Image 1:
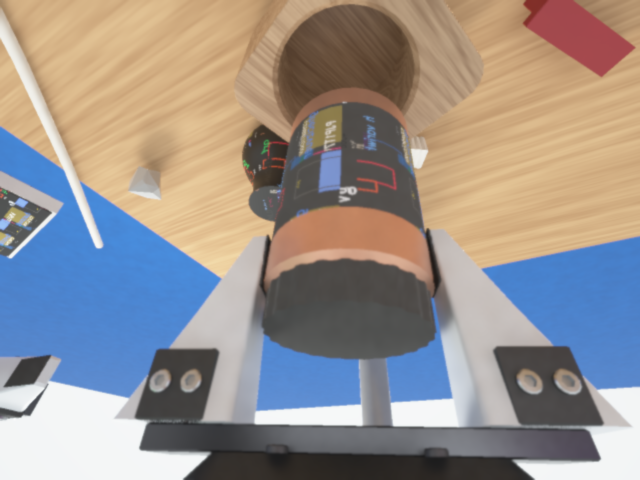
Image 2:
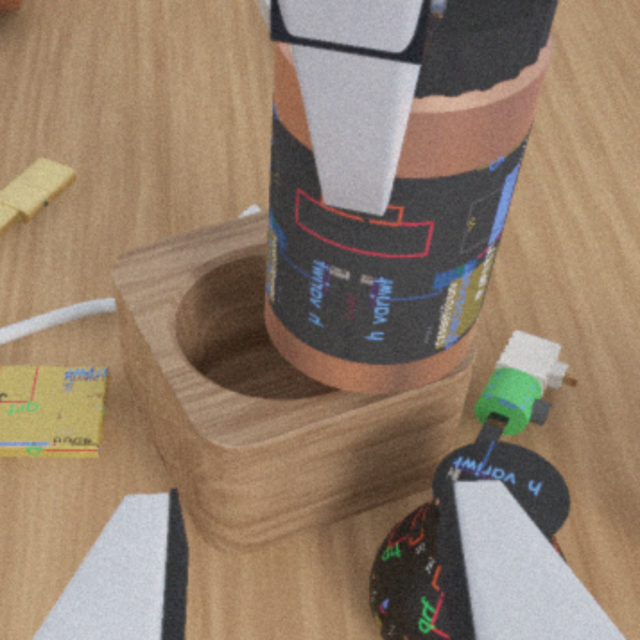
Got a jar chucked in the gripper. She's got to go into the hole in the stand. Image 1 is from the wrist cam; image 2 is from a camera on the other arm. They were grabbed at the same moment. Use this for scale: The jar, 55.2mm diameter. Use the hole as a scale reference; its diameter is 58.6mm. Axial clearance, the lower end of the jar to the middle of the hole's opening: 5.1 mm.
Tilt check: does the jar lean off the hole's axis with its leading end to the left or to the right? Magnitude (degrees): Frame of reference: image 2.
1 deg left
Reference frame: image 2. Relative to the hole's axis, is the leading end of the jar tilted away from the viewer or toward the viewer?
away
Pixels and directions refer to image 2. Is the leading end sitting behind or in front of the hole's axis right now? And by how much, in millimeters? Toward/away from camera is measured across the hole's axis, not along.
4.6 mm in front
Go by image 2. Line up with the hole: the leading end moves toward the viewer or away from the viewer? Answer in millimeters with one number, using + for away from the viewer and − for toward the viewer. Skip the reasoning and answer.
+4.6
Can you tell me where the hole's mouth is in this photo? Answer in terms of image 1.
(345, 86)
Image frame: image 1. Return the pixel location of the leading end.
(348, 141)
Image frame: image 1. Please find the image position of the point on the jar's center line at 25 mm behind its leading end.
(347, 177)
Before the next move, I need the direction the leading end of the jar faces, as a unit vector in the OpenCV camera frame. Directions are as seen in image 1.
[0.06, -0.81, 0.58]
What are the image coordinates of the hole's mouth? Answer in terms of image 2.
(281, 316)
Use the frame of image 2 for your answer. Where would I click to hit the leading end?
(368, 319)
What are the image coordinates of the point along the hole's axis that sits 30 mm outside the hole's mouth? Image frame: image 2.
(284, 226)
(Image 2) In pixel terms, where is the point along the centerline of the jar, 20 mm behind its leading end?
(377, 261)
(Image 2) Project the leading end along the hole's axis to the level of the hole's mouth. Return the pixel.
(366, 333)
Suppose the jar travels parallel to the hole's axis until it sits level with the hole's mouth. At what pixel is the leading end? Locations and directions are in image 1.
(347, 134)
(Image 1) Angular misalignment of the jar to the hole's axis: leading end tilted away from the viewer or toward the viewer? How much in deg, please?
1 deg toward
